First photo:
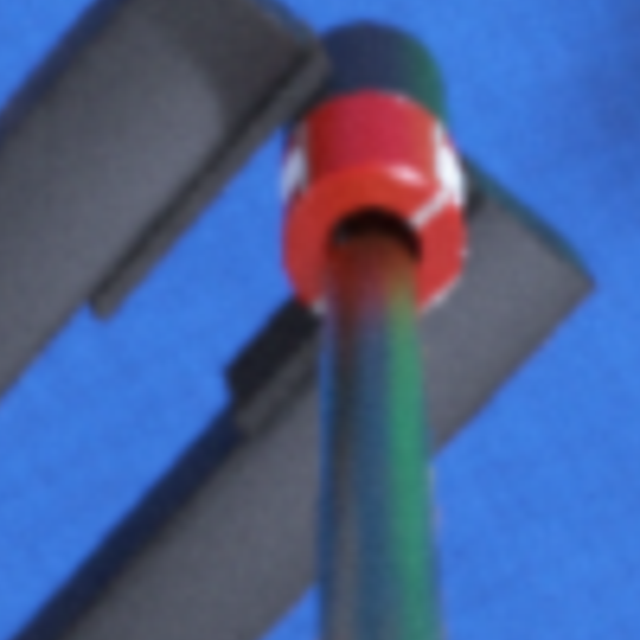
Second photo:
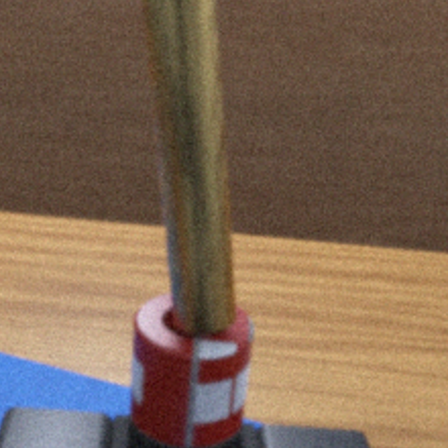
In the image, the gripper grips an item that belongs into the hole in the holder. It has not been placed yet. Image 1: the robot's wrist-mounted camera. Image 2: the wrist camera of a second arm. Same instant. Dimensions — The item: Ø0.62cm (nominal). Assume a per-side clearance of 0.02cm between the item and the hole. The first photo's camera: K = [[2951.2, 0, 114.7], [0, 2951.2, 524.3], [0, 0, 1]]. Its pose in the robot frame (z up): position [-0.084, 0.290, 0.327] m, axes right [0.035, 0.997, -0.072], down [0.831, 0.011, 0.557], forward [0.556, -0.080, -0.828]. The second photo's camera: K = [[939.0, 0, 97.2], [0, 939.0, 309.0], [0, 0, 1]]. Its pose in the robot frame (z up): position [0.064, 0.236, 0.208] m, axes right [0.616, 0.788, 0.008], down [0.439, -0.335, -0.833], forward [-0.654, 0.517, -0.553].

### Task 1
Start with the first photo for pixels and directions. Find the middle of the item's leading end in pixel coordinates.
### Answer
(370, 279)
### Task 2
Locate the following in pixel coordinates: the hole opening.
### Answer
(372, 250)
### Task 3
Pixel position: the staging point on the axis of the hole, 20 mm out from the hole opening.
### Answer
(380, 405)
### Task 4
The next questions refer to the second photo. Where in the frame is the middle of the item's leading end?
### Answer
(205, 318)
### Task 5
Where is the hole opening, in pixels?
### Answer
(194, 320)
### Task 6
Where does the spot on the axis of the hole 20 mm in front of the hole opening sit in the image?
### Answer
(210, 130)
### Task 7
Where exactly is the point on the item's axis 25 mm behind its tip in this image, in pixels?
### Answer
(184, 59)
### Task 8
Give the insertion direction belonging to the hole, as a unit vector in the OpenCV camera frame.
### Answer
[-0.02, 0.85, 0.53]
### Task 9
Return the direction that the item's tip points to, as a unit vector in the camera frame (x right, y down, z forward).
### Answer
[0.12, 0.91, 0.40]
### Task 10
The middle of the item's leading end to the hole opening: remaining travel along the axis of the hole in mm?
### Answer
1.1 mm
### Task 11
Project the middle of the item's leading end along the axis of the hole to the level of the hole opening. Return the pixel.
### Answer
(204, 328)
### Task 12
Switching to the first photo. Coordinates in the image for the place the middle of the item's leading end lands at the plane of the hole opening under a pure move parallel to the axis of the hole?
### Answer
(370, 271)
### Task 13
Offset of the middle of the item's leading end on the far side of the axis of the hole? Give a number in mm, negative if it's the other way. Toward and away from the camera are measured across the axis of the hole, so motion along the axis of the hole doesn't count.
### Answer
1.6
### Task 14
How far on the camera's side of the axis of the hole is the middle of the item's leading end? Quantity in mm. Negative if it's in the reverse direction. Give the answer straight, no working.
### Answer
-1.6
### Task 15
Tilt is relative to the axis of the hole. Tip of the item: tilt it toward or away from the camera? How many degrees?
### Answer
Toward, 11.4°
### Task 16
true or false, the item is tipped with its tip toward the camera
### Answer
false
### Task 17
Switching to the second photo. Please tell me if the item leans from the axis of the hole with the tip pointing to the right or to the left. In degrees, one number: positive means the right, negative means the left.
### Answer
8.9
